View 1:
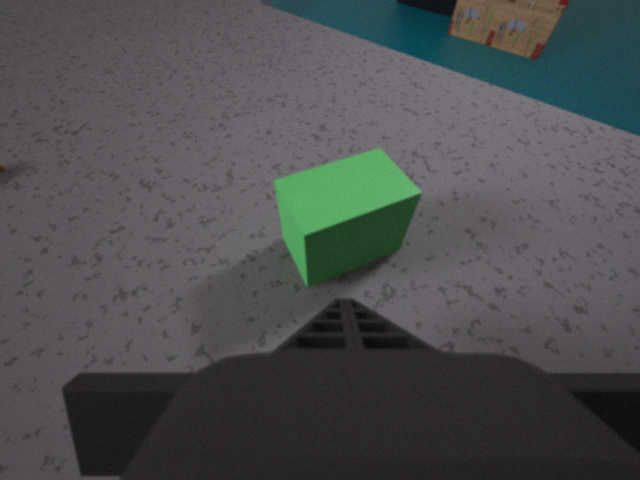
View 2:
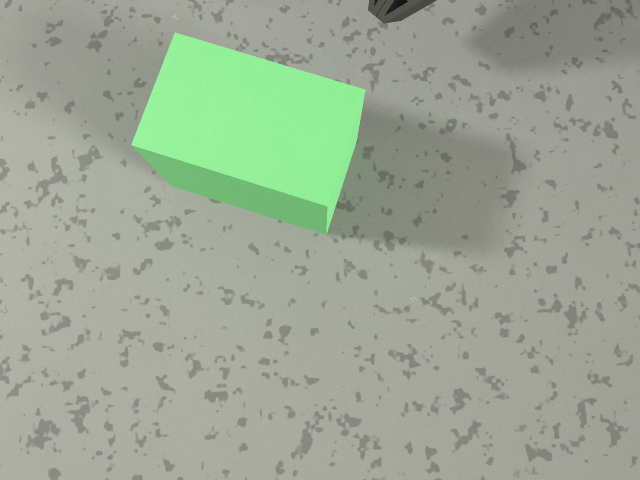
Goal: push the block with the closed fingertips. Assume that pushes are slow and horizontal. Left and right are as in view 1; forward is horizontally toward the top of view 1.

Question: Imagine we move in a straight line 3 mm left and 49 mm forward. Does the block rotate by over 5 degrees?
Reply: Yes.

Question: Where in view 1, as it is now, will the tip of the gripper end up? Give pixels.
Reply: (334, 224)

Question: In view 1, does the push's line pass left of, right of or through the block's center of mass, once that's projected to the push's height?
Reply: Left of it

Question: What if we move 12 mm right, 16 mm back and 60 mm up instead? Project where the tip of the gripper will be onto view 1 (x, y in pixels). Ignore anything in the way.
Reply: (422, 282)

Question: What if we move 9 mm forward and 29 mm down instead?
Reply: (339, 320)
